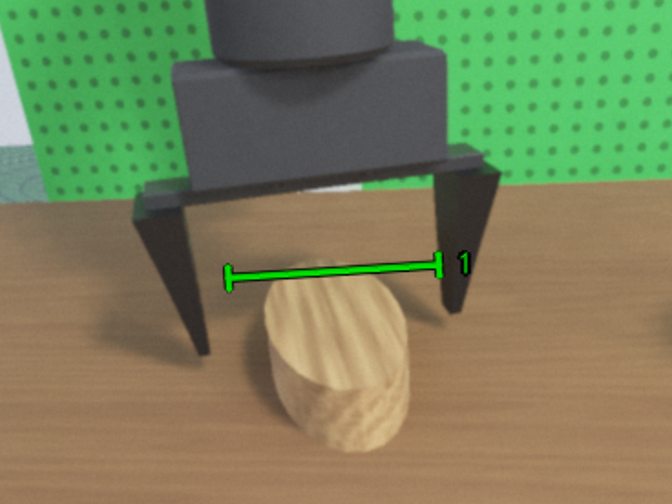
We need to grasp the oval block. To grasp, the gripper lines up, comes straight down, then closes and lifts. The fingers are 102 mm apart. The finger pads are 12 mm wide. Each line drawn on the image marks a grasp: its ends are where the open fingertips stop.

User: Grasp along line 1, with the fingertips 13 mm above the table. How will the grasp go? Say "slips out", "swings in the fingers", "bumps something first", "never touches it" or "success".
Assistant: never touches it
